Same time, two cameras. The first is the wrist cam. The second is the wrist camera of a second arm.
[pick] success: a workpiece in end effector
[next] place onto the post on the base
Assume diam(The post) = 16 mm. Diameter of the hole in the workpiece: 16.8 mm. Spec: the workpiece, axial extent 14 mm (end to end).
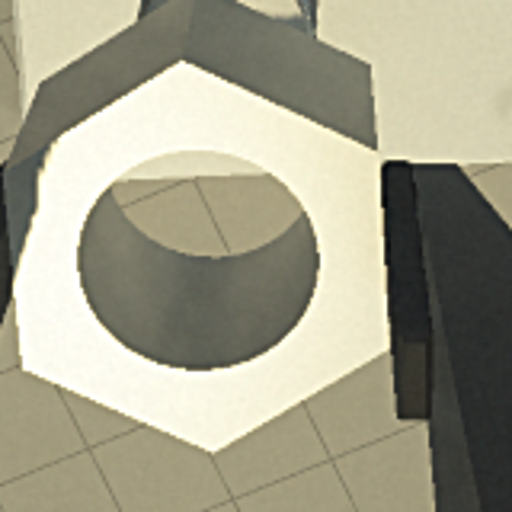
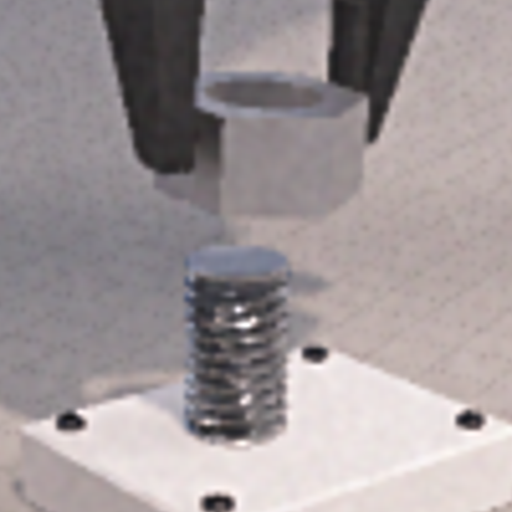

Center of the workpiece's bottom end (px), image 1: (212, 159)
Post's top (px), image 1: (223, 43)
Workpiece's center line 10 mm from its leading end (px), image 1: (202, 232)
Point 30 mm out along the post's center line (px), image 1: (186, 226)
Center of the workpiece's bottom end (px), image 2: (258, 190)
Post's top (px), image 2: (237, 259)
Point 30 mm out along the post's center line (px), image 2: (240, 49)
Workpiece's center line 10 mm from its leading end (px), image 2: (262, 120)
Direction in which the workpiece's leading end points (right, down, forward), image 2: [-0.05, 0.89, 0.46]
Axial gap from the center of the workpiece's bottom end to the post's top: 11.2 mm
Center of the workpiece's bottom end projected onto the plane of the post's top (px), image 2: (257, 267)
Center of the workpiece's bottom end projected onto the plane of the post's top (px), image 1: (223, 97)
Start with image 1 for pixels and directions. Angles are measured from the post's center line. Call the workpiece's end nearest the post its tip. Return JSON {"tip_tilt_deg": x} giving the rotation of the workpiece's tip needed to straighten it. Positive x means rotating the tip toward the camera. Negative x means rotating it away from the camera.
{"tip_tilt_deg": -2.4}
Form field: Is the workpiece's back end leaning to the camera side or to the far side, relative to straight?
The back end leans 2.4° to the far side.
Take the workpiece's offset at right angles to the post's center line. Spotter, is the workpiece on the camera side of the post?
No
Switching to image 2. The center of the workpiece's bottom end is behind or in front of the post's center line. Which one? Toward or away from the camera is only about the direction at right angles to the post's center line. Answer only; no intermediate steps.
In front
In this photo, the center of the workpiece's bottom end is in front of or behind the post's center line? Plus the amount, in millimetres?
In front, 4.0 mm
